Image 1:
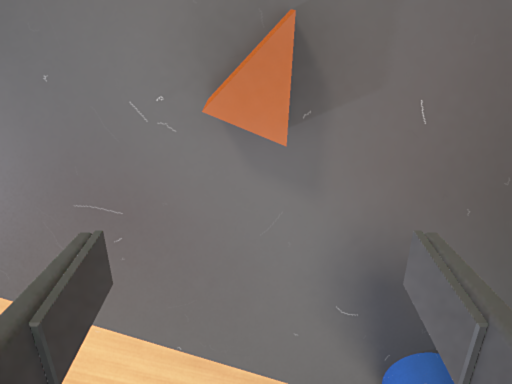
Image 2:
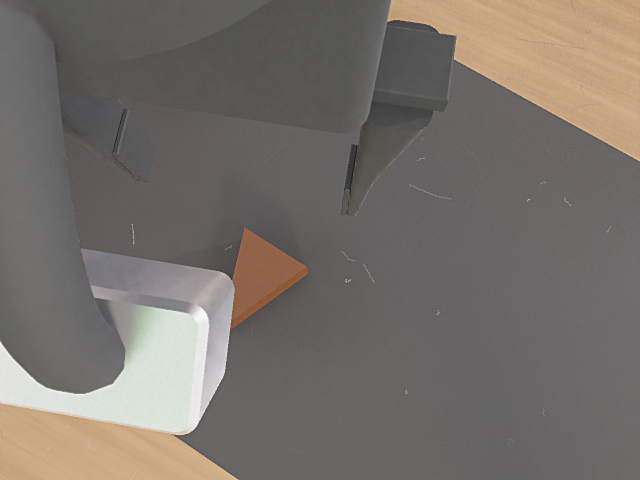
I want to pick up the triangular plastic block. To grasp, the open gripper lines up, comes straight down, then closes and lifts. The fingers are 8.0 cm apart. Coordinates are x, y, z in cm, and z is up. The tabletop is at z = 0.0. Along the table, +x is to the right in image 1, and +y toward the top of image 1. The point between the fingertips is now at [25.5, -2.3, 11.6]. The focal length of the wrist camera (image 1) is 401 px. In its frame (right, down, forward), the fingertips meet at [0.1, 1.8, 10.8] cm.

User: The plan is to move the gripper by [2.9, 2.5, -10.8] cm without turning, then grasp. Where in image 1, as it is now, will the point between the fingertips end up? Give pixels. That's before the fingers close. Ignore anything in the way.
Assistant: [317, 86]

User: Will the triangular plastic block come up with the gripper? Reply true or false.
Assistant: false

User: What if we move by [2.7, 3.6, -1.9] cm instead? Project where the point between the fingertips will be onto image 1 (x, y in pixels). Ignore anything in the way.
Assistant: [355, 109]

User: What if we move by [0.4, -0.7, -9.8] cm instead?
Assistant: [266, 156]
